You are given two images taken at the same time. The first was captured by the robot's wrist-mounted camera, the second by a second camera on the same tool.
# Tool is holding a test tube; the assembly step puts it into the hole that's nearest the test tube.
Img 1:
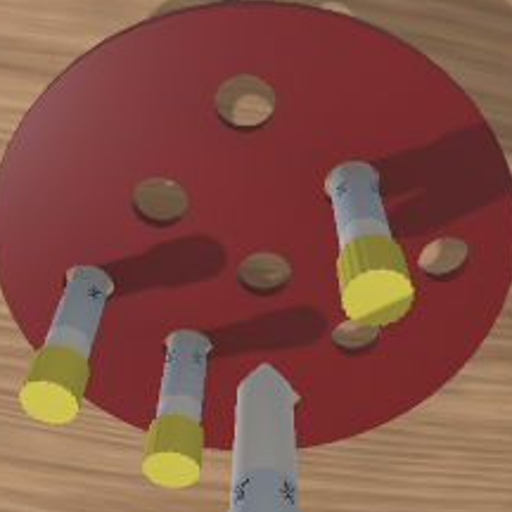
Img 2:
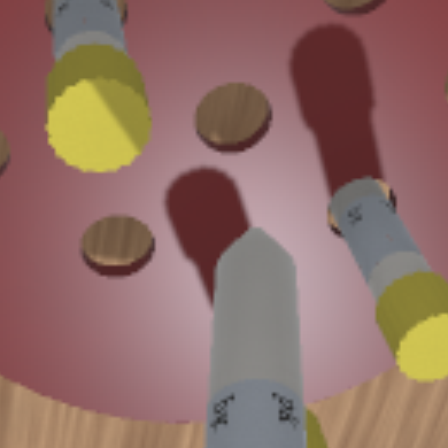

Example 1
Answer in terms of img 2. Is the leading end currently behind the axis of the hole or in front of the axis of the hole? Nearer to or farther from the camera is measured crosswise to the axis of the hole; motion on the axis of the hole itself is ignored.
in front
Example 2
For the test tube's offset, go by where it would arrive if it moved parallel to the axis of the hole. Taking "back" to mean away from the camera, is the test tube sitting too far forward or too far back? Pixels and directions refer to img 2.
too far forward
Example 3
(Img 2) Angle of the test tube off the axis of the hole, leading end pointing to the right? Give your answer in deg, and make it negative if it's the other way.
10
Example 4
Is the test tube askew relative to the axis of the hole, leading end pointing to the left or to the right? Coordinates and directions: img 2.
right
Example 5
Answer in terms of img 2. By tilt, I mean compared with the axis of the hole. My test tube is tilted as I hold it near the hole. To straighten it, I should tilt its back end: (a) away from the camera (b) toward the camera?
a
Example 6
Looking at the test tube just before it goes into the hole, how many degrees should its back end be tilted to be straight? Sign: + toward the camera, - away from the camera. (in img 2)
-4°
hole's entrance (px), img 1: [264, 275]
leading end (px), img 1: [264, 368]
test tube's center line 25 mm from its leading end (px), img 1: [264, 427]
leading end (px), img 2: [255, 234]
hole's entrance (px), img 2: [233, 118]
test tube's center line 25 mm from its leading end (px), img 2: [256, 319]
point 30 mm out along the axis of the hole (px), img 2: [260, 186]
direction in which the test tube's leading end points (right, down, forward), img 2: [0.06, -0.32, 0.94]
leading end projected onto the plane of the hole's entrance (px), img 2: [214, 118]
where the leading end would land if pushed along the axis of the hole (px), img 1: [265, 264]
